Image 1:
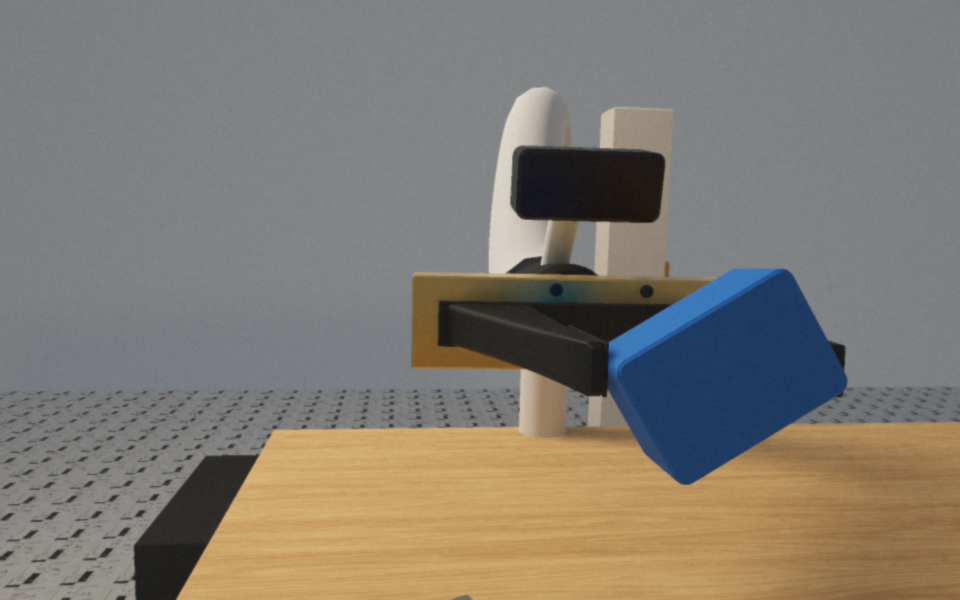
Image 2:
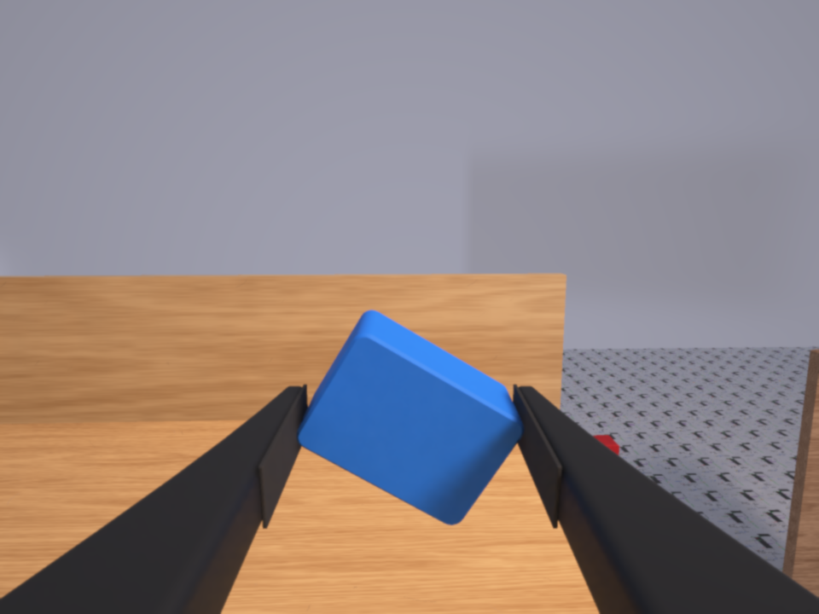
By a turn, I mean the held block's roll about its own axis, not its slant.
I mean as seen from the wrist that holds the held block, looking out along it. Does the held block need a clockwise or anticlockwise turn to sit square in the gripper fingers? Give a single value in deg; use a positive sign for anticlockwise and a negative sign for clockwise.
31.2

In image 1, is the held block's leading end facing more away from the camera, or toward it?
Toward

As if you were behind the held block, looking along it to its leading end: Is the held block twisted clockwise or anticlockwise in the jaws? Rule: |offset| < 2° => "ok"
Clockwise
